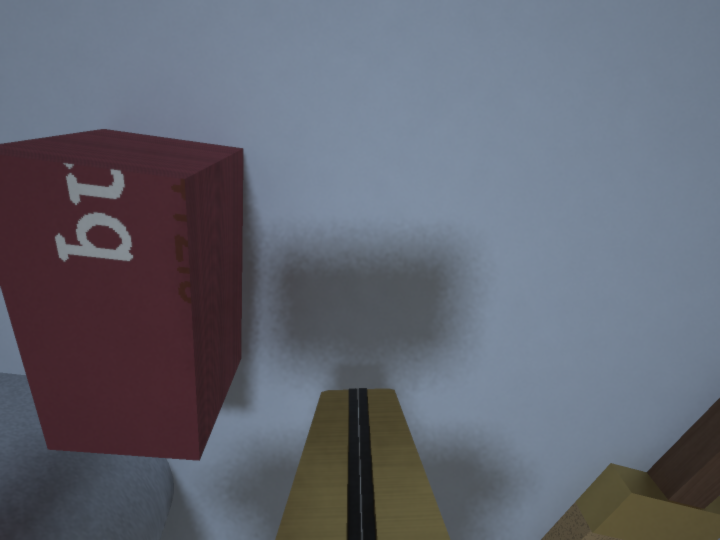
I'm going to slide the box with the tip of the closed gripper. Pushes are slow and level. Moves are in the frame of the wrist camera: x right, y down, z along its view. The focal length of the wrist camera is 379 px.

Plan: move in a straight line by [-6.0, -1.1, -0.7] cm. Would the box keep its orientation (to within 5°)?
No

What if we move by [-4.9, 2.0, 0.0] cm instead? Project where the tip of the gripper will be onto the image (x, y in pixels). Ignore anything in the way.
[165, 476]
